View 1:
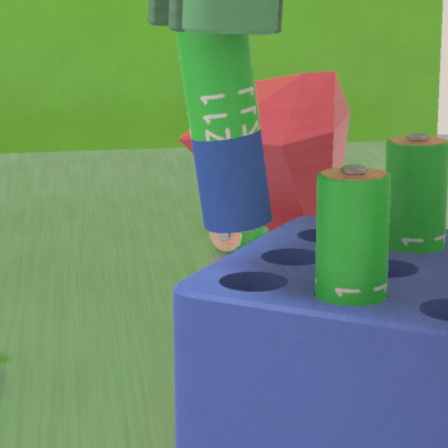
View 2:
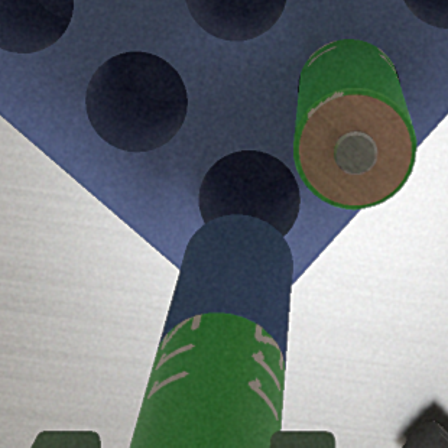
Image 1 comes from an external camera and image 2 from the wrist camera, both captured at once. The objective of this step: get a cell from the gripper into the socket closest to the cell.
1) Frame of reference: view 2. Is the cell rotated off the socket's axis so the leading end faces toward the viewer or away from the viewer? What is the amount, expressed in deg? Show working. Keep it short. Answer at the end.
Leading end at (238,263)
20 mm back along its center line: (218,375)
If it were straight, that would be at (220,352)
The difference has a component of 24.1 px away from the viewer
At about 9.05 px/mm, that's 24.1 / 9.05 = 2.7 mm
Its rear end leans asin(2.7 / 20) = 8° that way, so its leading end points toward the viewer
So: toward, 8 deg
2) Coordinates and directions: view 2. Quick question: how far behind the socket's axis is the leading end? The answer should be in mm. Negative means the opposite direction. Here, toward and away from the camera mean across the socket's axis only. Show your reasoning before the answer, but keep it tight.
View 2: leading end at (238,263), socket at (249,200)
View 1: leading end at (238,224), socket at (253,281)
Let g be the gap along the axis, d the offset away from view 2's camera, and s the offset to the right in view 2
s ≈ 0.3 mm
In view 2 it looks 7.8 mm out along the axis: 0.39 g + 0.92 d = 7.8
In view 1 it looks 11.8 mm out along the axis: 0.96 g - 0.03 d - 0.29 s = 11.8
Solving: g = 12.5 mm, d = 3.2 mm
So: 3.2
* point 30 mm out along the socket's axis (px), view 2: (226,310)
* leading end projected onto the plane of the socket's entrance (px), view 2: (247,221)
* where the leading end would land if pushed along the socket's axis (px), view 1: (238,282)
